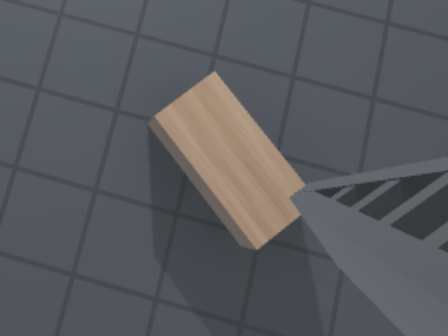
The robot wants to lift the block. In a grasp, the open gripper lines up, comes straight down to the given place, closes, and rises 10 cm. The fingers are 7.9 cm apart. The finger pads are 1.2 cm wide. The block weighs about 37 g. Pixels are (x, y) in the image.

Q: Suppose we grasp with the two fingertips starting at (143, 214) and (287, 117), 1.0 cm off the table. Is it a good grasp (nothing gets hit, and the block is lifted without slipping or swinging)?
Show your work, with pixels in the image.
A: Way in: clear.
The fingers overlap it by 1.6 cm from their tips.
Width at the pads: 3.3 cm
Once gripped, the pads press on it head-on.
Weight: about 37 g
Center of mass: (227, 160), 0.1 cm horizontally from the middle of where it's gripped
The pads can hold that.
Answer: Yes
